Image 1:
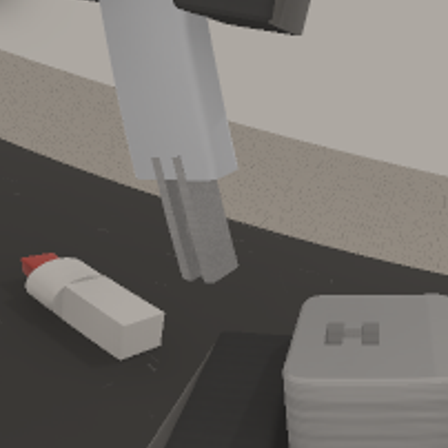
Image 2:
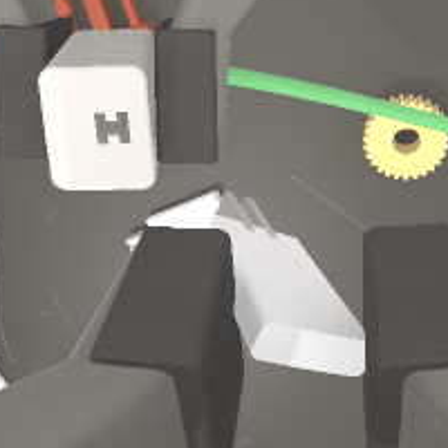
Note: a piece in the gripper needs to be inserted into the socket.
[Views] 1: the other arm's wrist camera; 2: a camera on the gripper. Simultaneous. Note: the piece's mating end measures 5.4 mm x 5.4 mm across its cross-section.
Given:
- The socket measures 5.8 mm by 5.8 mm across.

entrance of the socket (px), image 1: (352, 333)
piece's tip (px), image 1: (211, 273)
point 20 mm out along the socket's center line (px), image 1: (347, 156)
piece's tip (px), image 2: (233, 207)
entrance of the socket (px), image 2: (112, 128)
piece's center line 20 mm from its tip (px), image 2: (260, 257)
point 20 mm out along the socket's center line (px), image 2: (94, 177)
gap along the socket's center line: 0.8 mm
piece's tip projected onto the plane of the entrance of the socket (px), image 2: (232, 205)
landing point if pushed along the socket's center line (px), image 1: (211, 279)
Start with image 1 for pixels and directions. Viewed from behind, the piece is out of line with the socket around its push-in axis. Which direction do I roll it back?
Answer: Counterclockwise
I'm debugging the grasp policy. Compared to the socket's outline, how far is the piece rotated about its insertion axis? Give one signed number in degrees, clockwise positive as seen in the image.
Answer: 27°
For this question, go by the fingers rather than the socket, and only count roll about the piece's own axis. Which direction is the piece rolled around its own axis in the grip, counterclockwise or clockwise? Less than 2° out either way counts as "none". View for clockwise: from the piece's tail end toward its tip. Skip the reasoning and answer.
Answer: clockwise
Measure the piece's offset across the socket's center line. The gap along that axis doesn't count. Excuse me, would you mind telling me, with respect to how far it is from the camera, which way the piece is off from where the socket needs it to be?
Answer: Too far from the camera
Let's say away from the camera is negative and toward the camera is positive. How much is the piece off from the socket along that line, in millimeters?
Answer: -18.9 mm
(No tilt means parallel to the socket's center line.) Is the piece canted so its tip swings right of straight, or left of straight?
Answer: Right
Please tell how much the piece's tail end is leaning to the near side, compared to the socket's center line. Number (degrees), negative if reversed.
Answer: 2
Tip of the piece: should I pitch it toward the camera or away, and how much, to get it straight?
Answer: Toward, 2°
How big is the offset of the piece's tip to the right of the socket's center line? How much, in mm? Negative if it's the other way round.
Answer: -16.4
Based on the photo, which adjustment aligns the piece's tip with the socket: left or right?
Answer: right
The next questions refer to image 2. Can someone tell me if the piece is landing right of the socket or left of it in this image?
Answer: It's landing right of it.
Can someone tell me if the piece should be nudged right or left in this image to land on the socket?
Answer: It should be nudged left.
